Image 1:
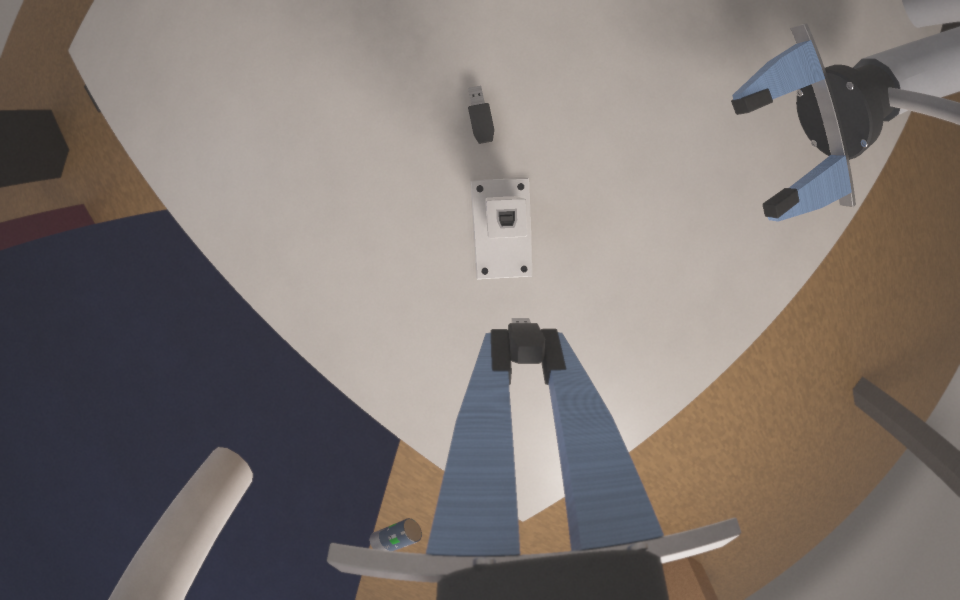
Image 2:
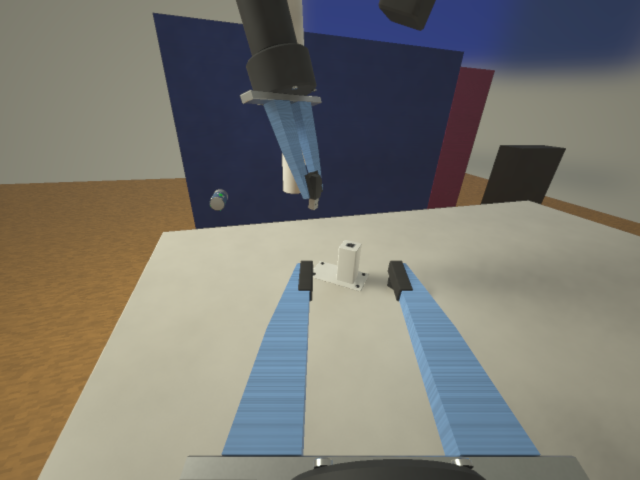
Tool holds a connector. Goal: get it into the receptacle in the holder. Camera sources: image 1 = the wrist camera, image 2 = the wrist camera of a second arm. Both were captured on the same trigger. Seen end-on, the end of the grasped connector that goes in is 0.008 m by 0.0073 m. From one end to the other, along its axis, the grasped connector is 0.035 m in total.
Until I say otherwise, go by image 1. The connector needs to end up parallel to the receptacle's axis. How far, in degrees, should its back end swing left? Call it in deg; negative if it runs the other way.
0

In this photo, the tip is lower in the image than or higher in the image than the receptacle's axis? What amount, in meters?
Lower, 0.0448 m

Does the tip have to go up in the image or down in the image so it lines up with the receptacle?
Up

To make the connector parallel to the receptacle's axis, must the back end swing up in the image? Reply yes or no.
No

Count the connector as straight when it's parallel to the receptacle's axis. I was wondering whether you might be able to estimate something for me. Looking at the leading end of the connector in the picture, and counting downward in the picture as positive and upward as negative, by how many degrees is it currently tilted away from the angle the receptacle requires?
+4°

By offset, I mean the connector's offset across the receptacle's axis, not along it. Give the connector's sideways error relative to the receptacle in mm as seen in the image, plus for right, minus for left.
+4.5 mm

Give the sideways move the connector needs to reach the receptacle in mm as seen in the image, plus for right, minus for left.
-4.5 mm

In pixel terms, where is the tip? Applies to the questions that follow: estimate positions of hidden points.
(519, 325)

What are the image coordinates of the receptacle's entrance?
(506, 218)

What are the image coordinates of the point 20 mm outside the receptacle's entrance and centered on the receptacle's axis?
(509, 222)

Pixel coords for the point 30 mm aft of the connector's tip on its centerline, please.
(528, 349)

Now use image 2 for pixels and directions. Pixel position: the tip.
(312, 208)

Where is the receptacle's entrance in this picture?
(350, 245)

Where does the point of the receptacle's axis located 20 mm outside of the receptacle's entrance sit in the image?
(352, 228)

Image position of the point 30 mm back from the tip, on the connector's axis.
(315, 180)

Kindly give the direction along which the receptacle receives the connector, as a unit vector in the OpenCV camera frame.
[-0.04, 0.89, 0.45]

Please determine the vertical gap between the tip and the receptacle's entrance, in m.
0.0348 m

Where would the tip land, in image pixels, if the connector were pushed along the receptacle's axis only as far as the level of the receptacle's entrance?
(312, 237)

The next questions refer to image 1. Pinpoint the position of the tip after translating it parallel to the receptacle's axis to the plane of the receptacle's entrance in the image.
(513, 301)

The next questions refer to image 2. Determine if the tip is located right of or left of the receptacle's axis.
Left

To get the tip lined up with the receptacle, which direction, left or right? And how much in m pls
Right, 0.0429 m
